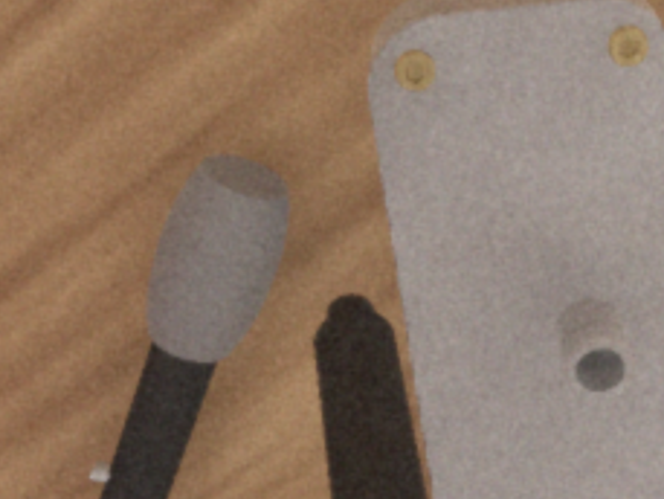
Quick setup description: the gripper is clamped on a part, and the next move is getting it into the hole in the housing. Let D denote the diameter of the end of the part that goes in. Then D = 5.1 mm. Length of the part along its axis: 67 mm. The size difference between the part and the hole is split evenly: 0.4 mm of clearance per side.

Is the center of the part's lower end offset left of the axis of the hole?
yes
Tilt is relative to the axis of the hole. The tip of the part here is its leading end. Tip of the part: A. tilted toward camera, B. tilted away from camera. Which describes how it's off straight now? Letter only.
A
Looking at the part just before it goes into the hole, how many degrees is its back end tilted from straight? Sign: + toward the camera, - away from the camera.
-8°
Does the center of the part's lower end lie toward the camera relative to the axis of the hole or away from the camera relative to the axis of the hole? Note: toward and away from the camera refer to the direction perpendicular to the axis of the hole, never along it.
toward
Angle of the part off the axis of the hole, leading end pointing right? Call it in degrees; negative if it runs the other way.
-6
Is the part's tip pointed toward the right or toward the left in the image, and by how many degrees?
Toward the left, 6°
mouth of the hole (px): [600, 370]
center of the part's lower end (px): [350, 312]
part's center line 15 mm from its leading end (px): [364, 403]
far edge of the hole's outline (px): [601, 391]
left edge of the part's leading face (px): [325, 316]
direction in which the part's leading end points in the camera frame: [-0.21, -0.58, 0.79]
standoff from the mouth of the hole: 5.8 mm
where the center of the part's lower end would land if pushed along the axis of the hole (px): [352, 287]
